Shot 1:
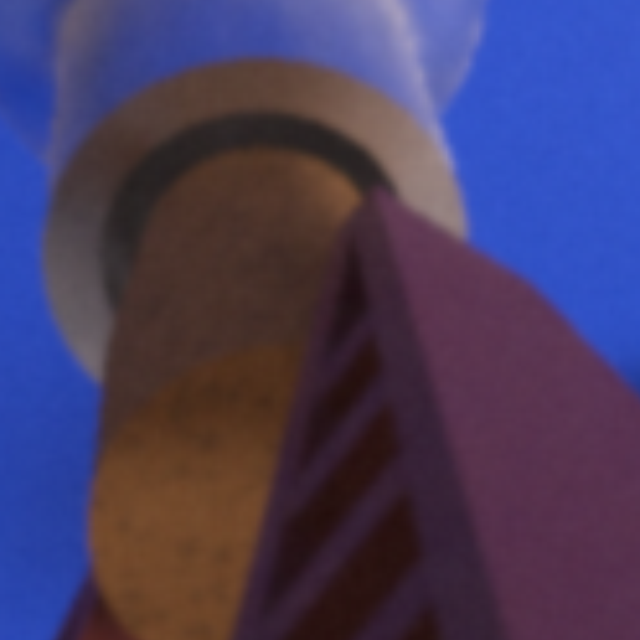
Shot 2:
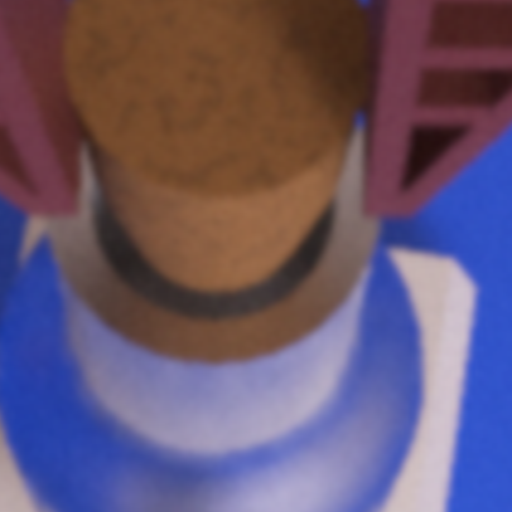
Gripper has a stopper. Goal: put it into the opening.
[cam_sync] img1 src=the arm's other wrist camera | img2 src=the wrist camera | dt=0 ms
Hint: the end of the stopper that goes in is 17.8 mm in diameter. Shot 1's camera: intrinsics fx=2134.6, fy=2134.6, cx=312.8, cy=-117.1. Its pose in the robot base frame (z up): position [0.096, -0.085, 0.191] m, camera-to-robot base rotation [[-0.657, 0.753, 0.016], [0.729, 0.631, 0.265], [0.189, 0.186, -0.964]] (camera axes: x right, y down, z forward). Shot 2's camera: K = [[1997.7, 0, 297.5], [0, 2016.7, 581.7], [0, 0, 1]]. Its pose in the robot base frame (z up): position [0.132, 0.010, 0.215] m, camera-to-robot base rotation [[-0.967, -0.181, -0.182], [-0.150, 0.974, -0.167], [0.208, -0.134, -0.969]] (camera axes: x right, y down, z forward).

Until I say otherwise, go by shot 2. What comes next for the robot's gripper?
It's lined up and straight, so guide it straight in.
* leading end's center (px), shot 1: (259, 254)
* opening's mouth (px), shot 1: (256, 254)
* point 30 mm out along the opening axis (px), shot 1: (291, 569)
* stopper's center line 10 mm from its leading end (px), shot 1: (269, 341)
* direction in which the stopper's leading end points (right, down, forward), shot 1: [-0.08, -0.31, 0.95]
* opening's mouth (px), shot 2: (213, 200)
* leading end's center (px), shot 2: (215, 201)
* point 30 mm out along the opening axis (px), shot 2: (215, 22)
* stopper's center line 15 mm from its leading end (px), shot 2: (217, 122)
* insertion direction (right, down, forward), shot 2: [-0.05, 0.16, 0.99]
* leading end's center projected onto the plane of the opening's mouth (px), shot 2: (215, 202)
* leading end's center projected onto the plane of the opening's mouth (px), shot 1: (259, 252)
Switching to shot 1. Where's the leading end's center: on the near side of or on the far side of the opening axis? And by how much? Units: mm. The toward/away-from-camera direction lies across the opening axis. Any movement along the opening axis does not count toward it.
near side, 0.1 mm
